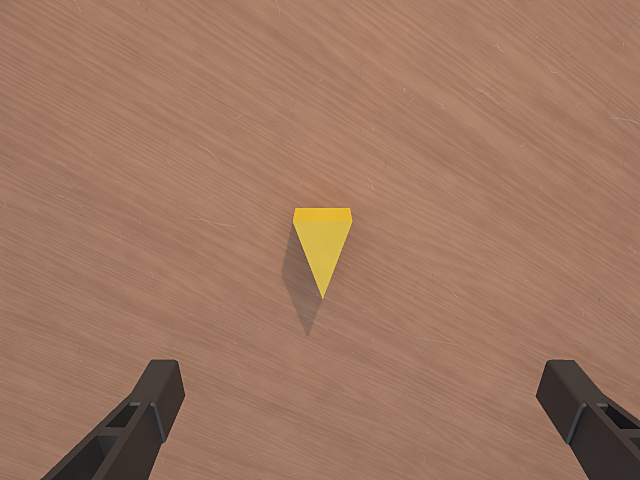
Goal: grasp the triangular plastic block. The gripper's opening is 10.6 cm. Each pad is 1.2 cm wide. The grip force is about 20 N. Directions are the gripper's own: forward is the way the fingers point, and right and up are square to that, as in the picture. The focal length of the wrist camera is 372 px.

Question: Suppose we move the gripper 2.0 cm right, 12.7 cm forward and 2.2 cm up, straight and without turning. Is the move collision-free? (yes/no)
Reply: no

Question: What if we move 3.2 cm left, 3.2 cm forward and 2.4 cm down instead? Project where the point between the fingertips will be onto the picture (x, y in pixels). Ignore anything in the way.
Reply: (271, 363)

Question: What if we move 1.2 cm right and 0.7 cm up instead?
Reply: (401, 360)

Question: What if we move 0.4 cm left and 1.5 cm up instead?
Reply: (347, 339)

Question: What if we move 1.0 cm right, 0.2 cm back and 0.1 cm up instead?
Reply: (394, 380)
